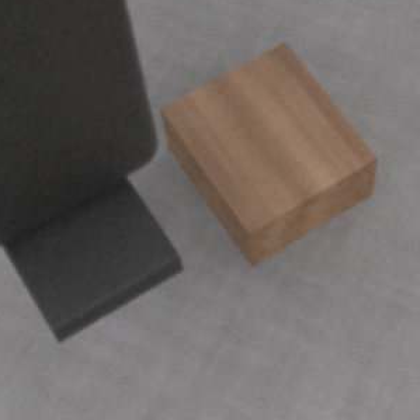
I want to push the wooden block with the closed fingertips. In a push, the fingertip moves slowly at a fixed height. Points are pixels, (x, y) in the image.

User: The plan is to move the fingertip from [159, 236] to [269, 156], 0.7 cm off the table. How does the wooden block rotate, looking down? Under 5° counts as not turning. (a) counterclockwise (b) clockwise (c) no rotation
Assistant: c
